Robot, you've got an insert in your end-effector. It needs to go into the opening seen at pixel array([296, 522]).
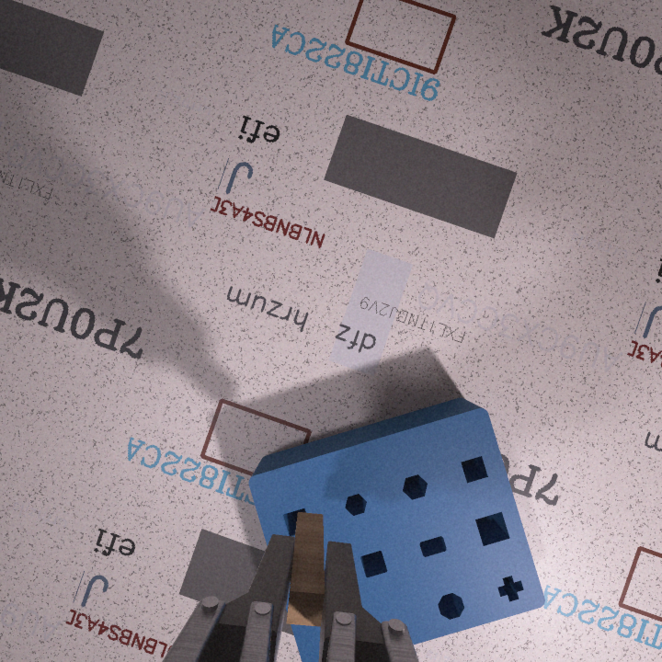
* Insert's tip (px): (309, 525)
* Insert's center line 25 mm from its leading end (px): (307, 560)
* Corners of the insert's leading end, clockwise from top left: (297, 511), (323, 514), (320, 538), (295, 536)
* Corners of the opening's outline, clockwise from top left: (282, 514), (304, 508), (310, 530), (289, 536)
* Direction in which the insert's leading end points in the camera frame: [-0.03, -0.08, 1.00]
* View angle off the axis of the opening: 26°
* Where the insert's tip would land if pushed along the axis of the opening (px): (312, 499)
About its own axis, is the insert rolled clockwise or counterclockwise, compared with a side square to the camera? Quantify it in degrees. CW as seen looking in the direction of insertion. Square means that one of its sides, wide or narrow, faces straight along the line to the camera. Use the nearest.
4° clockwise
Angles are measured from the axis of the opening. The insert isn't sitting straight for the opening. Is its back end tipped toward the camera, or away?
Away
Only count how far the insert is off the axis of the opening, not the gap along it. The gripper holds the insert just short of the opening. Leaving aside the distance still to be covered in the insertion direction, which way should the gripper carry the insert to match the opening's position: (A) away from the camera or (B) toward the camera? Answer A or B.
A
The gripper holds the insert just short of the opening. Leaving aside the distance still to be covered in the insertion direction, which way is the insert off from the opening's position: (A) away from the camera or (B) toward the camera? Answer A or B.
B
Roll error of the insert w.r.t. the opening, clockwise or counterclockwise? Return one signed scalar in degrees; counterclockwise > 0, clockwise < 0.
-23
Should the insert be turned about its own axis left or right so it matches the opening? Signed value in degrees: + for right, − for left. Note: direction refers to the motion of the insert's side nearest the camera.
-23
